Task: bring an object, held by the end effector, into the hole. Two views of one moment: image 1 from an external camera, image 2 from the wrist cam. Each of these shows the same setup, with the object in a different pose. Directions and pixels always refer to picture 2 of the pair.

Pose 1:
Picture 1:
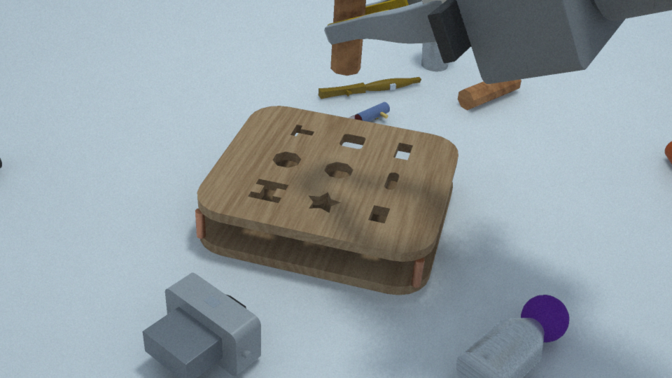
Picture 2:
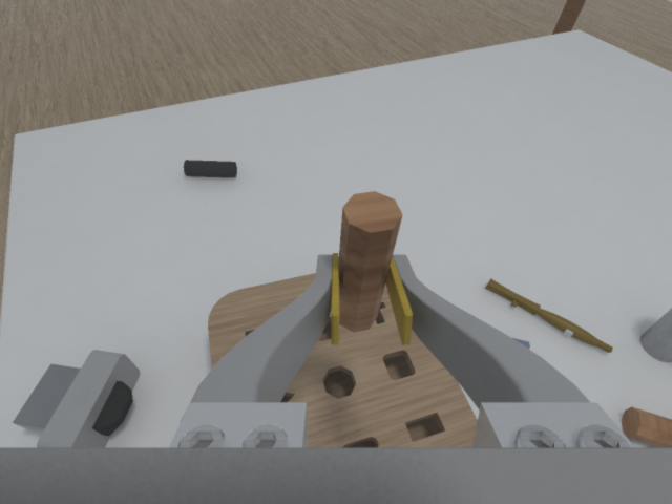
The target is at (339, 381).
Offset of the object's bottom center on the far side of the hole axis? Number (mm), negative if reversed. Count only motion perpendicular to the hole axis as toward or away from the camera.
2
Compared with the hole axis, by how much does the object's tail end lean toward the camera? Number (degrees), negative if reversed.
0.0
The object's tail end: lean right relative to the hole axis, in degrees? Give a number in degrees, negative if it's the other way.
0.0
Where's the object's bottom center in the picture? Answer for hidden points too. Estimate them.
(356, 313)

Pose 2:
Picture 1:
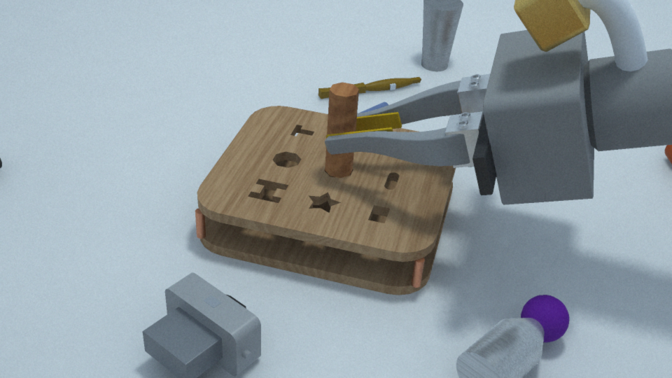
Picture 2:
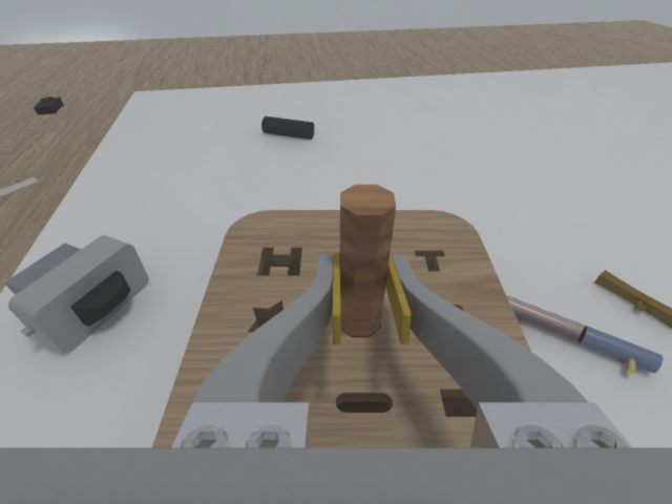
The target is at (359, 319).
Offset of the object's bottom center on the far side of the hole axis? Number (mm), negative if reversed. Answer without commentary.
0
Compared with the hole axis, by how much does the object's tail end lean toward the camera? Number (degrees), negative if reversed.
0.0
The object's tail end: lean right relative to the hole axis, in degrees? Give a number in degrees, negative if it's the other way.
0.0
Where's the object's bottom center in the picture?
(359, 319)

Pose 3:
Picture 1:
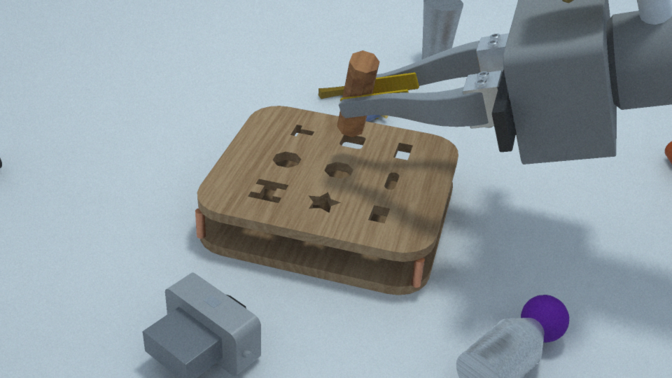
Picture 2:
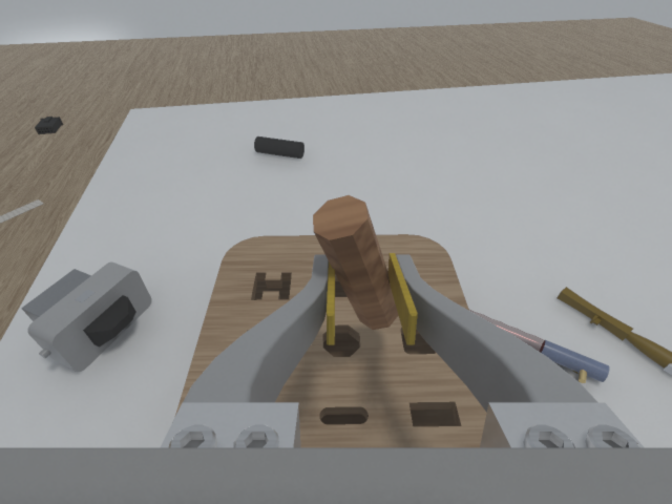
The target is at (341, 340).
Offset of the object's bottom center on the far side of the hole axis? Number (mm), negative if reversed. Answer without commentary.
-1
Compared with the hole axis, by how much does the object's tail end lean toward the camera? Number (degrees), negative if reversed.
10.9
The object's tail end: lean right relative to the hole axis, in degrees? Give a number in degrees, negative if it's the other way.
-15.4
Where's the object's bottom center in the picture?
(378, 310)

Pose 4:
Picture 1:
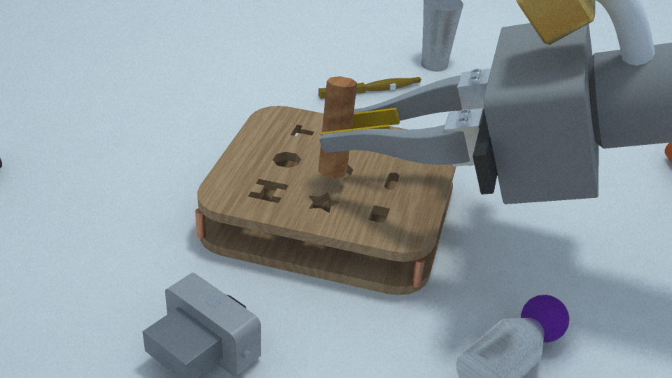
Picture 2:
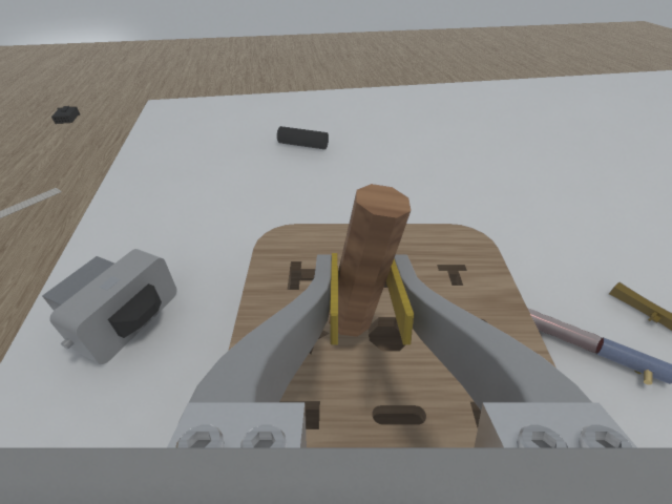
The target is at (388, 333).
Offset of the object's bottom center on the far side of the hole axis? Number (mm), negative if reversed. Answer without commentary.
-2
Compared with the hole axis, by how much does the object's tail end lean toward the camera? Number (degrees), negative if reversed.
-1.3
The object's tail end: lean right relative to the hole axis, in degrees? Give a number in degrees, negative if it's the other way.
8.8
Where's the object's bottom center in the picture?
(349, 318)

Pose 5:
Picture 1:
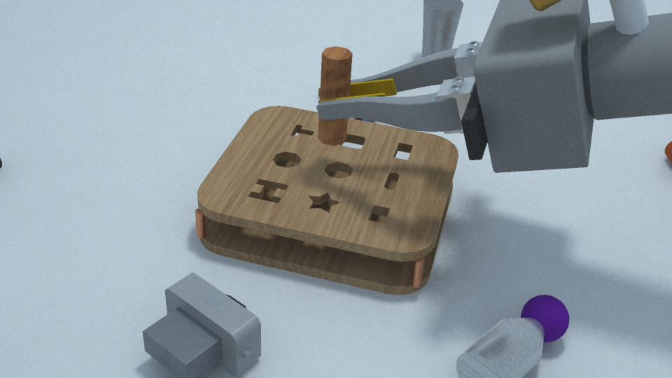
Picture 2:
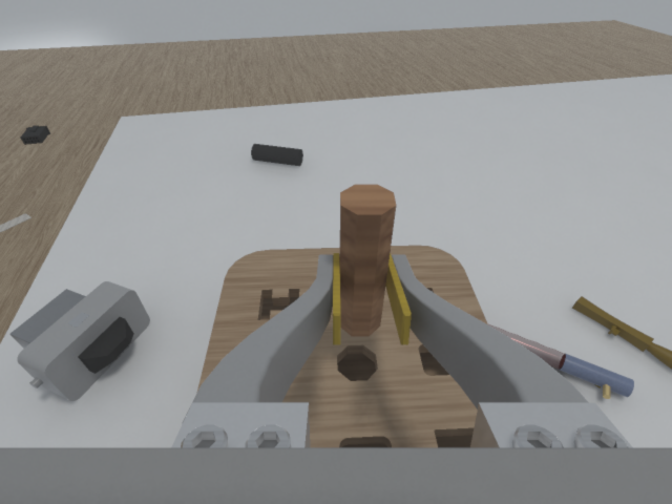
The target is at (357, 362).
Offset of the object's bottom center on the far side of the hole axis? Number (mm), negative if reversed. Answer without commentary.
5
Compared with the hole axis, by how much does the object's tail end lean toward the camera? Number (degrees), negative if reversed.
-0.1
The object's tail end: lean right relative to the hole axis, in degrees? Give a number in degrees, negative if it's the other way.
0.1
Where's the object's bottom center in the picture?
(359, 319)
